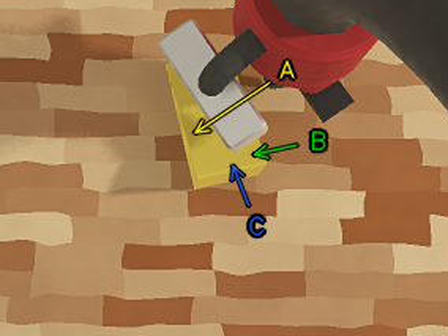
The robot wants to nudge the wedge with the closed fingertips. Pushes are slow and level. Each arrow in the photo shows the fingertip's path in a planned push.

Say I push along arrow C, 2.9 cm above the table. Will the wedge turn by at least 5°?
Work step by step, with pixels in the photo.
The push goes from (248, 205) to (233, 166).
In the photo, it goes mostly up.
The center of mass is at (217, 133). Projected to the push's height, it's at (219, 129).
The push's line passes through the center of mass.
Pushing up, through the center of mass, slides it with almost no turn.
Answer: No
